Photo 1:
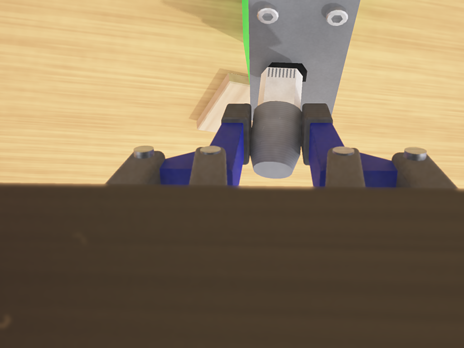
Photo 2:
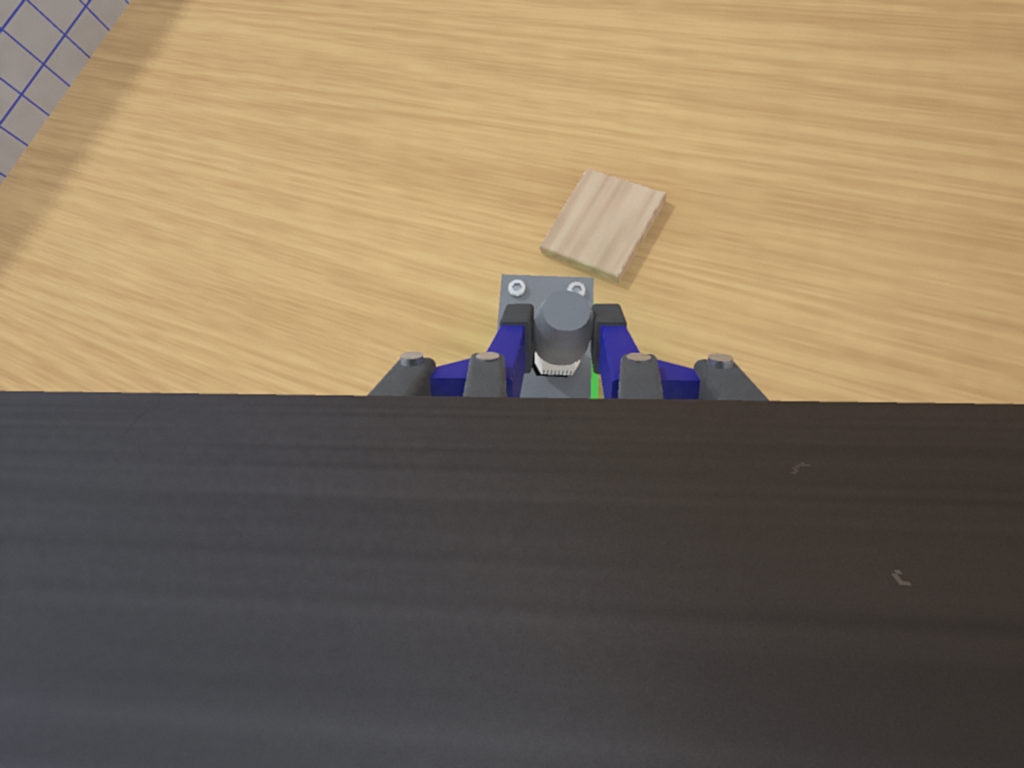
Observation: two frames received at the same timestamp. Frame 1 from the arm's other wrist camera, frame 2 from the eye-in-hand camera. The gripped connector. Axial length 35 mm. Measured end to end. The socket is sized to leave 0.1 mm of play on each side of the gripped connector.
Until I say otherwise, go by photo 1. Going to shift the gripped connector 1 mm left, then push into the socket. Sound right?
Not yet. That move goes the wrong way. Tilt the gripped connector's back end 2° right, pivoting on its tip. Shift the gripped connector 1 mm right. Then slide it straight in.
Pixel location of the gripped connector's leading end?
(281, 76)
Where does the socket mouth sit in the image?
(286, 72)
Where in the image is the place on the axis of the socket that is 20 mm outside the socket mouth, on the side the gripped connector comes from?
(284, 123)
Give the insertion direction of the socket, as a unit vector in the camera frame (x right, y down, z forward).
[0.08, -0.89, 0.44]
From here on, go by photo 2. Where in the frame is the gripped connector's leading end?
(556, 360)
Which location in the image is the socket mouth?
(552, 362)
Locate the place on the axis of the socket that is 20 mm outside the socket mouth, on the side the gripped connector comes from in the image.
(553, 336)
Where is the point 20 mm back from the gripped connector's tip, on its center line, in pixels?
(561, 334)
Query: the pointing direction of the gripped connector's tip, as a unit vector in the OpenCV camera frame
[0.01, 0.32, 0.95]
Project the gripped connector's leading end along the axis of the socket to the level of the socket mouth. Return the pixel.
(556, 362)
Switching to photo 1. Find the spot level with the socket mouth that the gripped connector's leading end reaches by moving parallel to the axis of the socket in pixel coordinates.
(282, 71)
